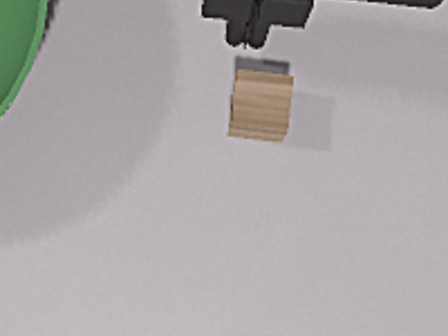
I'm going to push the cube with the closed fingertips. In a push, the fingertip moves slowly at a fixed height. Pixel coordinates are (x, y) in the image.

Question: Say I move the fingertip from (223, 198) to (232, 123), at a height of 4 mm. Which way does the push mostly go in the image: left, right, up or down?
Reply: up

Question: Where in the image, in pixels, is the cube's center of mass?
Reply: (259, 106)

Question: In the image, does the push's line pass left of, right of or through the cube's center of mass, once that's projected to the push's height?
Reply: Left of it

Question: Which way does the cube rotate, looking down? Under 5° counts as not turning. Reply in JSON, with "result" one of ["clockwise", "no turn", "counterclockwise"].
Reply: {"result": "clockwise"}
